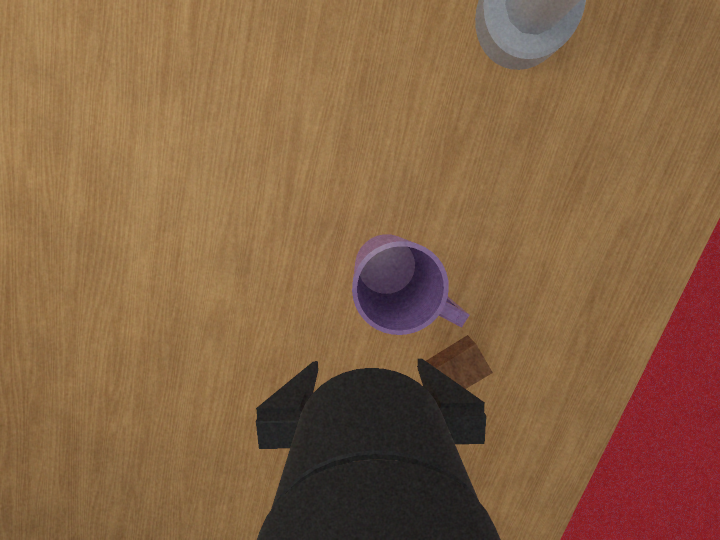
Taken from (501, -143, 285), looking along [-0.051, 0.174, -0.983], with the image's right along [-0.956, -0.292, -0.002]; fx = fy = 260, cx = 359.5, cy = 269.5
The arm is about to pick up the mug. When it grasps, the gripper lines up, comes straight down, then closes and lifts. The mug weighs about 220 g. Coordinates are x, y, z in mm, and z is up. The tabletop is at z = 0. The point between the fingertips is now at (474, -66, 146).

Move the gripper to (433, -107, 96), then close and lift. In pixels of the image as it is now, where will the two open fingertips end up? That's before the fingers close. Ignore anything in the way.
(395, 297) and (472, 295)

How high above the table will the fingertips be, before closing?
96 mm

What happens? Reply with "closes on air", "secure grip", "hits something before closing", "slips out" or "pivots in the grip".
secure grip

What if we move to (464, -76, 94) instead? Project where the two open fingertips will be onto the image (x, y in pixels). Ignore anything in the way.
(344, 321) and (419, 319)

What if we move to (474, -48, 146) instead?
(310, 392) and (407, 389)

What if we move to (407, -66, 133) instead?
(419, 382) and (509, 380)

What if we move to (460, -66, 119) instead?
(343, 349) and (427, 347)

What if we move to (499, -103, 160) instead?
(283, 302) and (399, 299)

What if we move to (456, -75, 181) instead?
(347, 400) and (476, 397)

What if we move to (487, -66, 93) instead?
(312, 324) and (386, 322)

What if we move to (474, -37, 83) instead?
(320, 355) and (389, 353)
